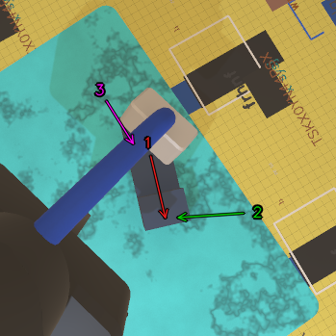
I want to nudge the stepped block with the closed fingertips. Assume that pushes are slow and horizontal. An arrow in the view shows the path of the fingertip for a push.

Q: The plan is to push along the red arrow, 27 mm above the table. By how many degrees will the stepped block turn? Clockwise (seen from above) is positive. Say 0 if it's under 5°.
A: 0

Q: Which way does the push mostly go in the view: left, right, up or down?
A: down

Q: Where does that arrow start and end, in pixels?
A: From [150, 155] to [165, 217]
